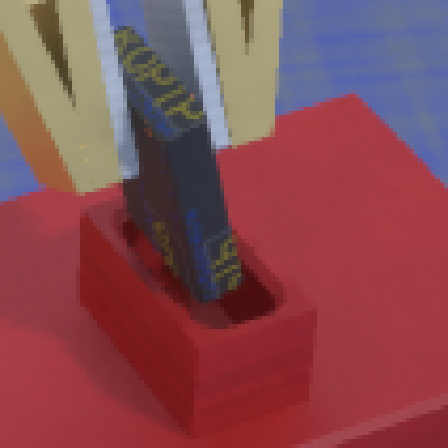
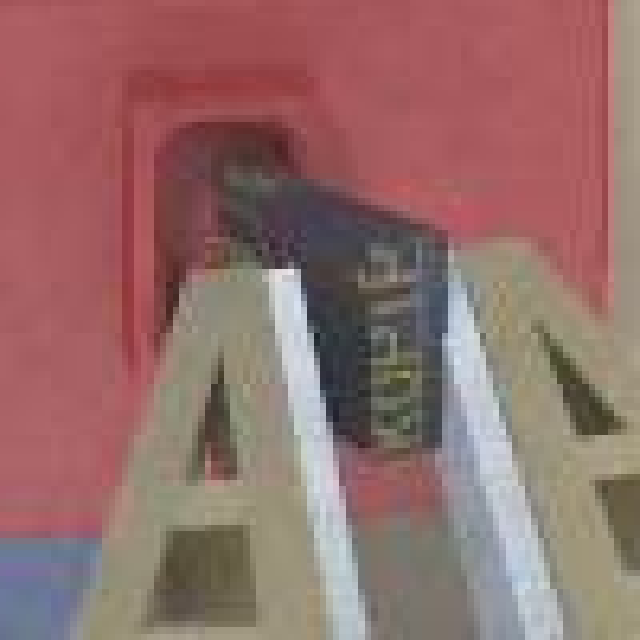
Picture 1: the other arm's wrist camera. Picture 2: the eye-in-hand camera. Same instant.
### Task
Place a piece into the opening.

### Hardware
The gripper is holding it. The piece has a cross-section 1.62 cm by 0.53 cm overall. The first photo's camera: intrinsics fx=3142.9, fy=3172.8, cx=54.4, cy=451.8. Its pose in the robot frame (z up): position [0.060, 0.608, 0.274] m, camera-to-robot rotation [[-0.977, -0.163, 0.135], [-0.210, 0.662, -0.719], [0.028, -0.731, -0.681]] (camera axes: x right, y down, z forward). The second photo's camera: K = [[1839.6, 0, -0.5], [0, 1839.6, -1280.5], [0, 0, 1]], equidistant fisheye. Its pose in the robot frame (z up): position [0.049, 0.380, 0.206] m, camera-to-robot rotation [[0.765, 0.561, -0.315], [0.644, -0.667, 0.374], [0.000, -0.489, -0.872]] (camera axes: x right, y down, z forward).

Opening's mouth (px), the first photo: [198, 257]
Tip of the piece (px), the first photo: [184, 246]
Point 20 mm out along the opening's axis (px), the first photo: [209, 102]
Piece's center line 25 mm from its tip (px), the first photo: [145, 83]
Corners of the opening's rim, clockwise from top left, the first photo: [112, 215], [189, 190], [285, 301], [207, 327]
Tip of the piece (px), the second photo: [248, 265]
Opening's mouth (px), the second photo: [230, 251]
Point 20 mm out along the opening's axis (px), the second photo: [267, 338]
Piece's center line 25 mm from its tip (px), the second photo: [407, 346]
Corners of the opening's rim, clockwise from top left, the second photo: [166, 135], [295, 127], [293, 361], [165, 369]
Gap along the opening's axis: 1.2 mm
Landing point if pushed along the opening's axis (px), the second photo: [246, 260]
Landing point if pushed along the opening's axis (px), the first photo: [184, 255]
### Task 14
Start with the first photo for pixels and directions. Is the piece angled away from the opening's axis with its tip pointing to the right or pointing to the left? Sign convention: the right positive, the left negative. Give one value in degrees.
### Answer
11.5
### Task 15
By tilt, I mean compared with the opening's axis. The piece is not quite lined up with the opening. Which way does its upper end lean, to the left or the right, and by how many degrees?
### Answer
To the left, 11.5°
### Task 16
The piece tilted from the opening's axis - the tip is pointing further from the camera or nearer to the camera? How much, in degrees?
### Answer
Further, 11.3°
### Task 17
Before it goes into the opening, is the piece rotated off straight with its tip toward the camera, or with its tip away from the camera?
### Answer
It's rotated with its tip away from the camera.
